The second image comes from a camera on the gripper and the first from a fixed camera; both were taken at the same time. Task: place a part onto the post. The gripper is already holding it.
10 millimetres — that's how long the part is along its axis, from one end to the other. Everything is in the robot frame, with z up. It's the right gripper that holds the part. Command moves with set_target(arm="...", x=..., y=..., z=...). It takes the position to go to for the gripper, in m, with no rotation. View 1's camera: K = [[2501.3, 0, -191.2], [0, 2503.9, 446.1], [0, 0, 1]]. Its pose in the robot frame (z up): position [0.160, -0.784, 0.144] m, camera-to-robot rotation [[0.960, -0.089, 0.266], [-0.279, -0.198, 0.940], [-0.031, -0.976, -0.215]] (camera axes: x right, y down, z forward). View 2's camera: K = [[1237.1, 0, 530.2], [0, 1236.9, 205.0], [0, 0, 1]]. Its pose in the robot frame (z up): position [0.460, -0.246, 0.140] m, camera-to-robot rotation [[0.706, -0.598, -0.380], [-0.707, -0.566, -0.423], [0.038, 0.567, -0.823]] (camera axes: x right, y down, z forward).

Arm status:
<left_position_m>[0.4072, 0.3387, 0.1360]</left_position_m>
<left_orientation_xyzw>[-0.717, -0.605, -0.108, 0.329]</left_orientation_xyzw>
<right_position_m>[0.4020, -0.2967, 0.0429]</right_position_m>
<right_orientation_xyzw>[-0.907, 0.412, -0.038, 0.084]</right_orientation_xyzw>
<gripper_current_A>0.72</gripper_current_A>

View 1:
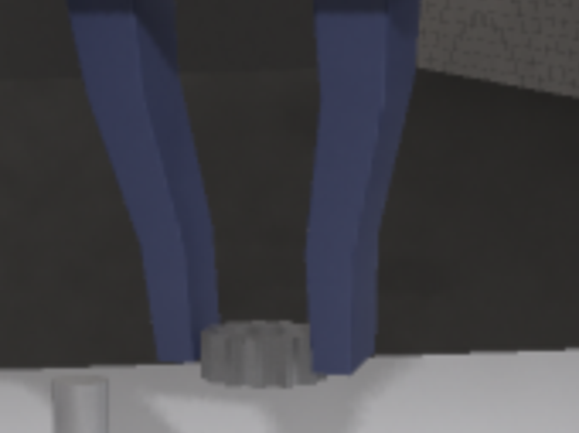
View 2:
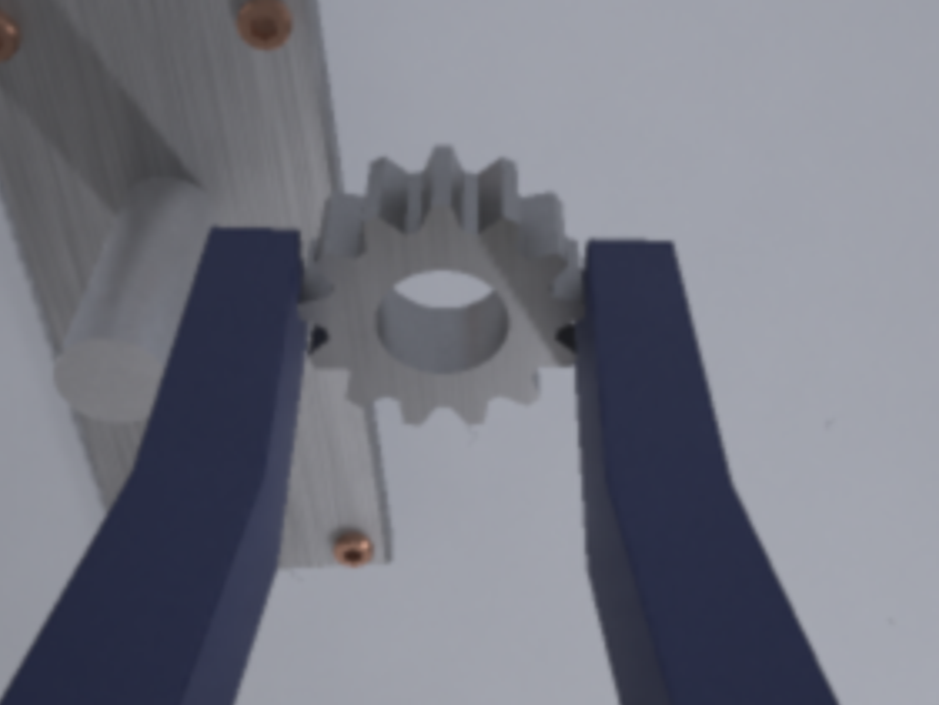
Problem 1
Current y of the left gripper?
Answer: 0.3387

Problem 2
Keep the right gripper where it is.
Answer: set_target(arm="right", x=0.4020, y=-0.2967, z=0.0429)
